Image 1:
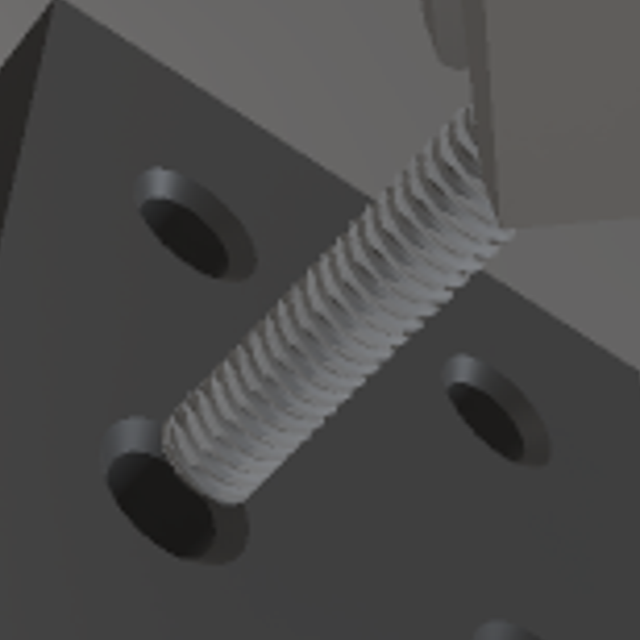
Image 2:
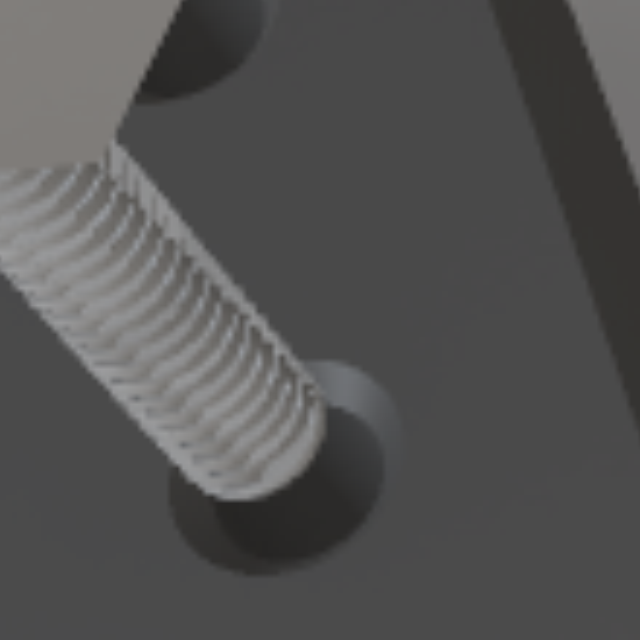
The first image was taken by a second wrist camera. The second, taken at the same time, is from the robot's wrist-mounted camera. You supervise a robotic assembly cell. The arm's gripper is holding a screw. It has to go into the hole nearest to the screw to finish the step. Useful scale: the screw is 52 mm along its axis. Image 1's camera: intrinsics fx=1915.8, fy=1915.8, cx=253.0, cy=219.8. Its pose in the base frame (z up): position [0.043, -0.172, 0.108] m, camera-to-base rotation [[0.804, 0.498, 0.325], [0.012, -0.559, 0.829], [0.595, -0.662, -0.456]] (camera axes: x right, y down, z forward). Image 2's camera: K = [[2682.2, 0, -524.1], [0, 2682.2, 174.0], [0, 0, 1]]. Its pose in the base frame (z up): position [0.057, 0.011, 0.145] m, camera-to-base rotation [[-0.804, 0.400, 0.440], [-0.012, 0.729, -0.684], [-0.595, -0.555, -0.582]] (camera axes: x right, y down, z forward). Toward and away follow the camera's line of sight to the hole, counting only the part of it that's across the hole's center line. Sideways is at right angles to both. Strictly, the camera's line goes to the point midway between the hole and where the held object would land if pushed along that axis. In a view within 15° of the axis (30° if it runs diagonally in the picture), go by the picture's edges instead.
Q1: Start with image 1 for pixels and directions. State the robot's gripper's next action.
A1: It's lined up and straight, so guide it straight in.
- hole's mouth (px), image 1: (175, 490)
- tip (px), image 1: (204, 461)
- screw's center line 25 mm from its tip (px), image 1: (438, 222)
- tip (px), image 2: (255, 435)
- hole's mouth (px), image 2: (283, 465)
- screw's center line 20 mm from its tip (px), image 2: (68, 217)
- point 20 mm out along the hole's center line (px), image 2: (104, 255)
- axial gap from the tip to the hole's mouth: 3.3 mm
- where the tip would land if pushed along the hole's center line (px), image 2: (282, 467)
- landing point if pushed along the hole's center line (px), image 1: (176, 489)
